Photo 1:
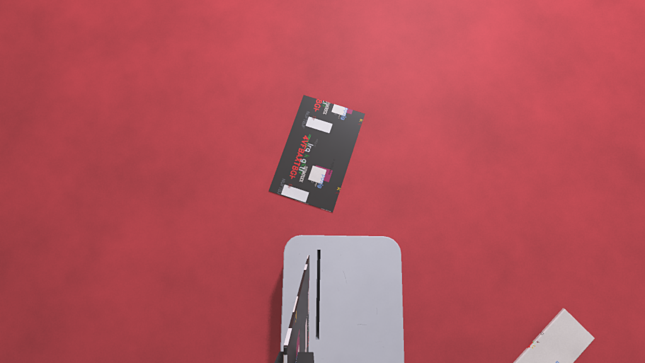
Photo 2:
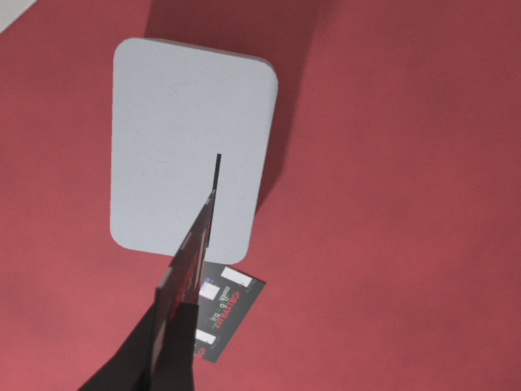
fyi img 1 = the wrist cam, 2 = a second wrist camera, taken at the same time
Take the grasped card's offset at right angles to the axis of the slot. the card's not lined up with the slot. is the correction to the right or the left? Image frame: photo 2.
to the left
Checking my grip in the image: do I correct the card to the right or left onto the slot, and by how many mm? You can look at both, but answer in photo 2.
Left, 3.4 mm
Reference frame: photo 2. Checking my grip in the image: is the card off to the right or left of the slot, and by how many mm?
Right, 3.4 mm
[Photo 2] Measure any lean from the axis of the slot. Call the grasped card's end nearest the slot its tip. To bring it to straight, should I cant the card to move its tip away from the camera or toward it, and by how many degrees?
Tip toward the camera, 11°
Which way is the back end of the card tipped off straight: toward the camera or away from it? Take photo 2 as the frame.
The back end is tipped toward the camera.
